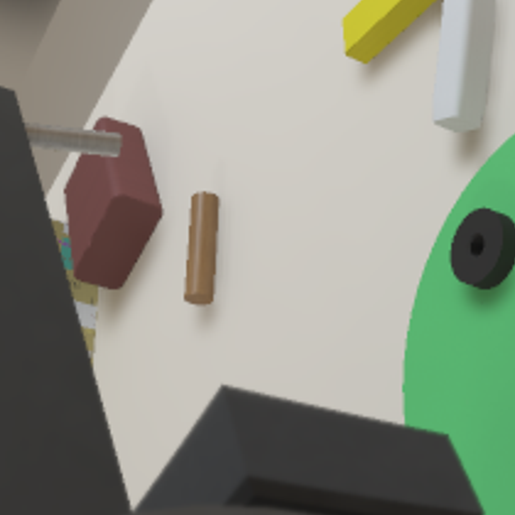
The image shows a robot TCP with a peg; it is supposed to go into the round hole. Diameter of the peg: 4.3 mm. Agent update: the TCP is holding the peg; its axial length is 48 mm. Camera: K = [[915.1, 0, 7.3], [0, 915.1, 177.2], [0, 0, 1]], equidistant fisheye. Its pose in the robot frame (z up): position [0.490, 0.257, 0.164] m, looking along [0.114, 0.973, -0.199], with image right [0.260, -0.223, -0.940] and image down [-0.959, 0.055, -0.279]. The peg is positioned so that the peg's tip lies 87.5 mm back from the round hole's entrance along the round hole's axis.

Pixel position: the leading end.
(118, 145)
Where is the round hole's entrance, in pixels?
(475, 245)
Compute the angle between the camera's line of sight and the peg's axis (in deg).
78
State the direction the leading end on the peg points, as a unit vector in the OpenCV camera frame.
[0.99, 0.10, 0.10]
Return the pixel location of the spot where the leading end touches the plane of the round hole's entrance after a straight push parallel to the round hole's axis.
(472, 261)
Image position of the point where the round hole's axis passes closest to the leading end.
(123, 126)
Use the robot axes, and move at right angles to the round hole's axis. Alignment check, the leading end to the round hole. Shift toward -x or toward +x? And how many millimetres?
3.6 mm +x
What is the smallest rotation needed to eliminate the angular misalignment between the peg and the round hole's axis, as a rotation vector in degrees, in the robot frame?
[7, 10, 0]
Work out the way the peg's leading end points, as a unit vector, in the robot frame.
[0.17, -0.12, -0.98]
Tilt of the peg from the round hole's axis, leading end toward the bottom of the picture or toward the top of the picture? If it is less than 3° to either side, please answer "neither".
Up
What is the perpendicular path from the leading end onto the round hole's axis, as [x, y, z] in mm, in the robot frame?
[3.6, -0.1, 0.0]
